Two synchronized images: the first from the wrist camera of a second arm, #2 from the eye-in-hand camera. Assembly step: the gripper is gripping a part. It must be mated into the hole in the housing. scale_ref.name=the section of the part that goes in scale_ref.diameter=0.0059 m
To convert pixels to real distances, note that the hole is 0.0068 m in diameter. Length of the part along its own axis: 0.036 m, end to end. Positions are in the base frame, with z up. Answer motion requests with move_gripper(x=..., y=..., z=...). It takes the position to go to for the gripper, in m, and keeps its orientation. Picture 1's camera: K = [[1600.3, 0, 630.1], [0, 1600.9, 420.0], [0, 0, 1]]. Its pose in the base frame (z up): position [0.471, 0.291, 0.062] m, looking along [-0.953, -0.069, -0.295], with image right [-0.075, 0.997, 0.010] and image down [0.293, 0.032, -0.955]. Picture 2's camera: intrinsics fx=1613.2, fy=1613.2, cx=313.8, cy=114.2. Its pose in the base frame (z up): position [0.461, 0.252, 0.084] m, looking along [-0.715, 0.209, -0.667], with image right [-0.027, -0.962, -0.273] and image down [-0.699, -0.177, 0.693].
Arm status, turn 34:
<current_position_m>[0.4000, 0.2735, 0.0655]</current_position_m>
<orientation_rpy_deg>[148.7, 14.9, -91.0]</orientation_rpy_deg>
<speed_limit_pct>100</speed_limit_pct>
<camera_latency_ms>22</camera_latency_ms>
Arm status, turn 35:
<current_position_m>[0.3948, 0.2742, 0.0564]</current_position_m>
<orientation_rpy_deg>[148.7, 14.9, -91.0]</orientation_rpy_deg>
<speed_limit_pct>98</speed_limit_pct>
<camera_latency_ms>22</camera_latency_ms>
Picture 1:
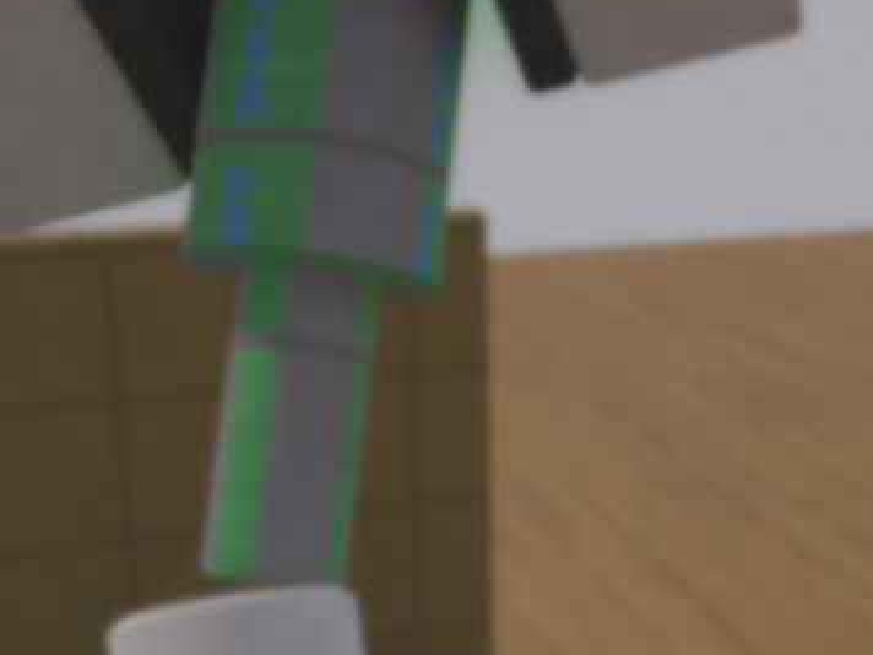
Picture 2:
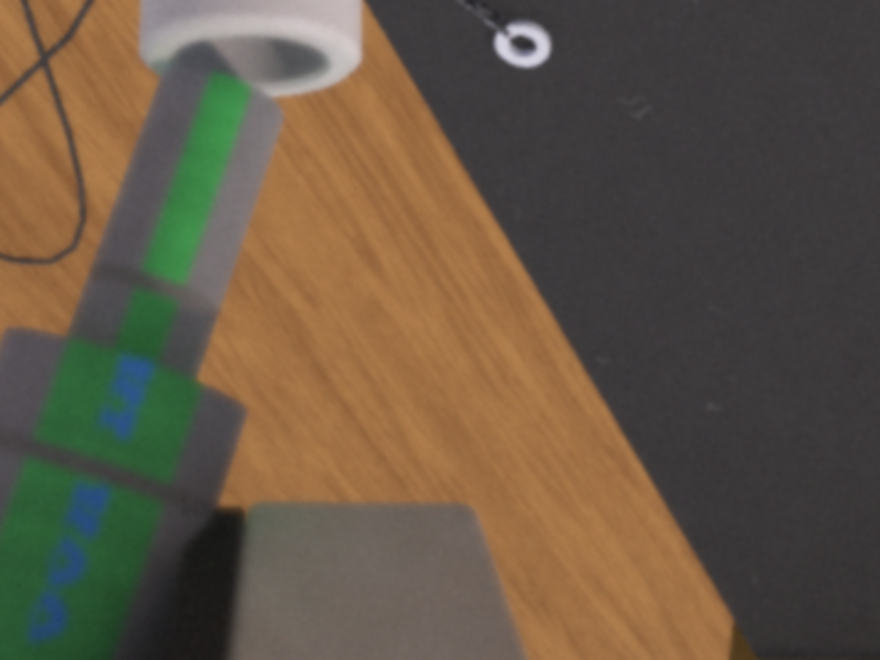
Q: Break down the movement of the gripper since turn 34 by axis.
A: [-0.0052, 0.0007, -0.0091]
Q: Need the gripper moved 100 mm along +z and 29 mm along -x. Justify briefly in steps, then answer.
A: Now at [0.3948, 0.2742, 0.0564]
Move by [-0.0290, 0.0000, 0.1000]
x: 0.3948 - 0.0290 = 0.3658
y: 0.2742 + 0.0000 = 0.2742
z: 0.0564 + 0.1000 = 0.1564
Answer: move_gripper(x=0.3658, y=0.2742, z=0.1564)
